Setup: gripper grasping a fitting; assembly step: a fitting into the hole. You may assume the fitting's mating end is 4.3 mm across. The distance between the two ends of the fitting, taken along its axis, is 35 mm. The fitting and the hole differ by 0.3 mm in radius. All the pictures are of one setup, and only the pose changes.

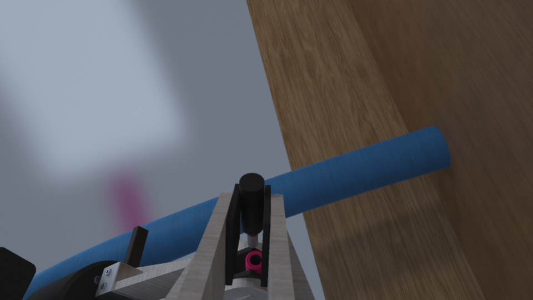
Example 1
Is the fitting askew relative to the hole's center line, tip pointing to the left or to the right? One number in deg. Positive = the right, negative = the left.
0
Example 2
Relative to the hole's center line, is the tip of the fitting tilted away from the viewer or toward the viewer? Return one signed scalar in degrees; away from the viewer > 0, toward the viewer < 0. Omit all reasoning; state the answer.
-6
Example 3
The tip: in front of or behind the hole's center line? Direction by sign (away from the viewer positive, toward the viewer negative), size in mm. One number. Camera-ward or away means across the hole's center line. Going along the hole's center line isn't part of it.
0.7
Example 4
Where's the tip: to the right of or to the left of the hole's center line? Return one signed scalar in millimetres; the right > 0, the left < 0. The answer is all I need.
-1.2
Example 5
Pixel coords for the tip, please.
(252, 243)
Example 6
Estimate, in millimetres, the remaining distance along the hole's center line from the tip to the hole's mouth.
13.1 mm

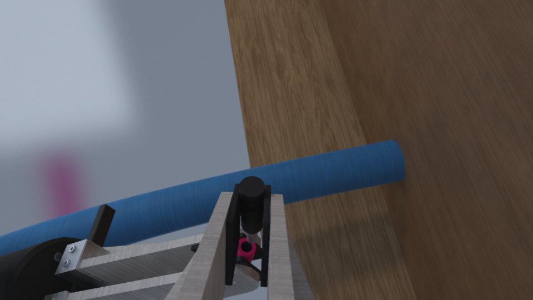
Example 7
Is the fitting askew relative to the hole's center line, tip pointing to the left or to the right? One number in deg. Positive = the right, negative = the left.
10
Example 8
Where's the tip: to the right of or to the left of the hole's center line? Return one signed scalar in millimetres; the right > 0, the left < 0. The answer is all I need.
1.1
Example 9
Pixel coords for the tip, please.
(252, 238)
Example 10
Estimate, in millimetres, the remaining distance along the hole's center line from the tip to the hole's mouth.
7.6 mm

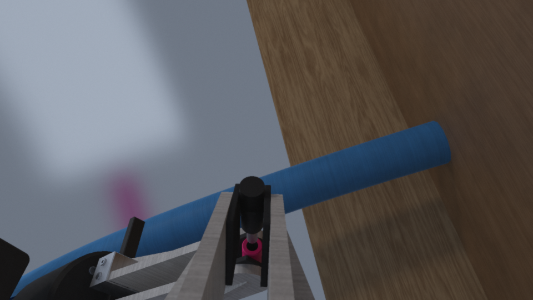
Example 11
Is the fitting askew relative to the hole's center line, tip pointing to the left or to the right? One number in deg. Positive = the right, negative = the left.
0
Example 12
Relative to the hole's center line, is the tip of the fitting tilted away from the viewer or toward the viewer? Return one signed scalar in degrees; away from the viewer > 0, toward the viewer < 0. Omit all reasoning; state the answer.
0
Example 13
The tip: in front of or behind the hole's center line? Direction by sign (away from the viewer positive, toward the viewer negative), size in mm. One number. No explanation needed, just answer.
0.0
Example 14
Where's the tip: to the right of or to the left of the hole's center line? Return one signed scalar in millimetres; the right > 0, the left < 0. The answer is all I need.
0.0
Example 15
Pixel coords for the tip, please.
(252, 238)
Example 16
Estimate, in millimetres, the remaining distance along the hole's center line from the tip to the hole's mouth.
5.7 mm

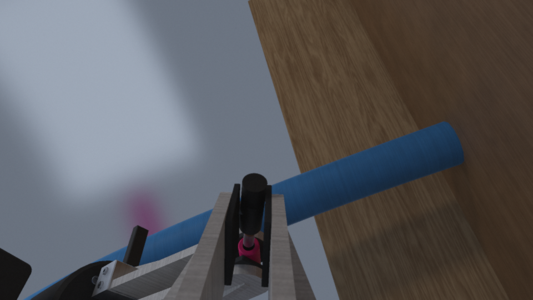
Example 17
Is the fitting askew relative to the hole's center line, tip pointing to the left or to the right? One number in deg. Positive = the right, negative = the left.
-7
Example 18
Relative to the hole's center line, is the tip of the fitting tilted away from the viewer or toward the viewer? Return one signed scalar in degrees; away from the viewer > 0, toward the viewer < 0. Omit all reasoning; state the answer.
-3
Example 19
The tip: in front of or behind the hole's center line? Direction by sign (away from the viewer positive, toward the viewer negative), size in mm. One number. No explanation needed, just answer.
0.2
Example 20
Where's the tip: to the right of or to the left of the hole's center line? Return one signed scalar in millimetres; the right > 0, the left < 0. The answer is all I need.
0.0
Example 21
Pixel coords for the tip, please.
(248, 242)
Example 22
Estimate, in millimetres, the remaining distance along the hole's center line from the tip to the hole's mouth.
1.5 mm

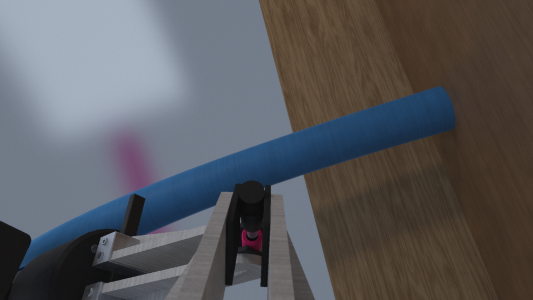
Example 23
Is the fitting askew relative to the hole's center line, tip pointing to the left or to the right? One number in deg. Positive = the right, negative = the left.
0
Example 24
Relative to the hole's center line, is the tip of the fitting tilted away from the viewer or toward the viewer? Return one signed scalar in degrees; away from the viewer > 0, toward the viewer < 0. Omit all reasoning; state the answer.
1
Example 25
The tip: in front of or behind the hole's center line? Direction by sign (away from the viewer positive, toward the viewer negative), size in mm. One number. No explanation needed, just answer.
0.2
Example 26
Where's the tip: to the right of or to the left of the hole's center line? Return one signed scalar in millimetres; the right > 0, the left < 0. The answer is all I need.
0.1
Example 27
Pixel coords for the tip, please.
(252, 233)
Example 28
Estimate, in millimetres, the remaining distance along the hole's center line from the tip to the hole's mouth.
1.5 mm
